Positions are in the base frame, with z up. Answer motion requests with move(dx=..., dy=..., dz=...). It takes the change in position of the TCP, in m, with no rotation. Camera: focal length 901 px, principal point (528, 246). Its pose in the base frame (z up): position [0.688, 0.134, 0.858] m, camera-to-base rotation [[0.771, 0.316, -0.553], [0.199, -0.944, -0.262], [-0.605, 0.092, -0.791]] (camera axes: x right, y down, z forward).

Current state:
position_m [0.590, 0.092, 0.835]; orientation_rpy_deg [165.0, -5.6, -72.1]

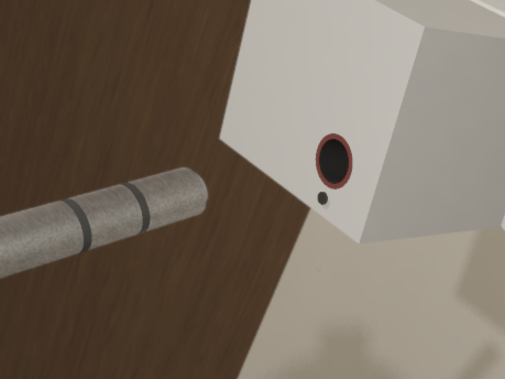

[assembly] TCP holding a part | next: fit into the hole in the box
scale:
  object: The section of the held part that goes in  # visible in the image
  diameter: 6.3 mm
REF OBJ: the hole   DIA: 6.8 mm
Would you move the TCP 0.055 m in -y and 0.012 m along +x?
move(dx=0.012, dy=-0.055, dz=0.000)
